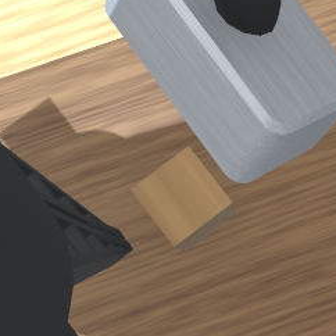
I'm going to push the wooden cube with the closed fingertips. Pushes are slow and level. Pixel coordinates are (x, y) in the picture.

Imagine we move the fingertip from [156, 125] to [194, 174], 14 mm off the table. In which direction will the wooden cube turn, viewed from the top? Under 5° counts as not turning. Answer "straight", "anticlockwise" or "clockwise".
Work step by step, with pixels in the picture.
In the picture, it goes mostly down.
The center of mass is at [187, 202].
The push's line passes right of the center of mass.
Pushing down, right of the center of mass, turns it clockwise.
Answer: clockwise
